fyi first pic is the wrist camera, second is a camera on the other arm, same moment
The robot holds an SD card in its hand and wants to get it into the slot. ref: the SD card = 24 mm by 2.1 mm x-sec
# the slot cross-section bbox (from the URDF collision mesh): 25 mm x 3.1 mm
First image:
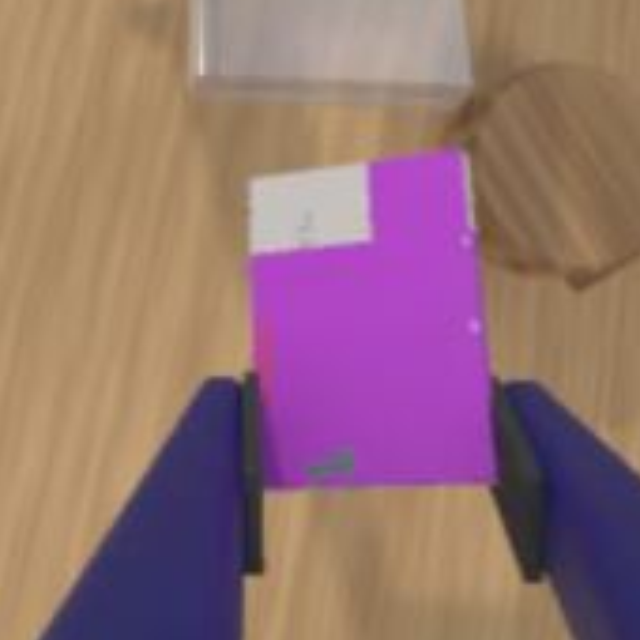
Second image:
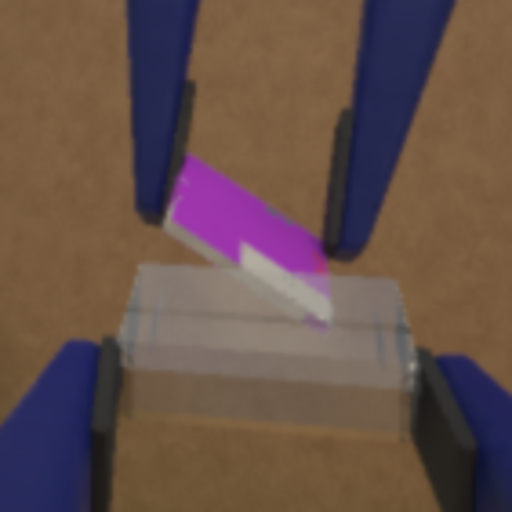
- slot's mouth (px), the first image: (328, 93)
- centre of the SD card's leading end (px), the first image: (354, 166)
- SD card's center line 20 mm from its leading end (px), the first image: (366, 358)
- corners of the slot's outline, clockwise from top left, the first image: (217, 83), (443, 92), (436, 102), (214, 93)
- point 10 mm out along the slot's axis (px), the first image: (332, 180)
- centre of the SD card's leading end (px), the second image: (247, 278)
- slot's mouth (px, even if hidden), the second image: (266, 304)
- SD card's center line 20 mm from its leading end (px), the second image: (250, 227)
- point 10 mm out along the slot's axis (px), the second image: (266, 275)
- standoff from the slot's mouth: 8 mm
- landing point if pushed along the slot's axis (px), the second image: (245, 302)
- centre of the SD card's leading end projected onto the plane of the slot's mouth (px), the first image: (350, 94)
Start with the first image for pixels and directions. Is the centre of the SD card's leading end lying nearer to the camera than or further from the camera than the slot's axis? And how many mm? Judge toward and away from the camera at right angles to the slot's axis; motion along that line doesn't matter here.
0 mm
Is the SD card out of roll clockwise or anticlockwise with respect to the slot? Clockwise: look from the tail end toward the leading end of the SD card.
anticlockwise
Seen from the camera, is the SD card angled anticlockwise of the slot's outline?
Yes
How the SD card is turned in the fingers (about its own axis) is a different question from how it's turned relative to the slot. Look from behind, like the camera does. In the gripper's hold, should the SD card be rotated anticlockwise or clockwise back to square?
It should be rotated clockwise by 23.8 degrees.
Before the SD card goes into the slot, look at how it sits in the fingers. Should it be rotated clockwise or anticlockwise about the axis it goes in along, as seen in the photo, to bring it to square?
It should be rotated clockwise.
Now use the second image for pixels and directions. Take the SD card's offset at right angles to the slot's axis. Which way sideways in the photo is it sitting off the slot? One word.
left
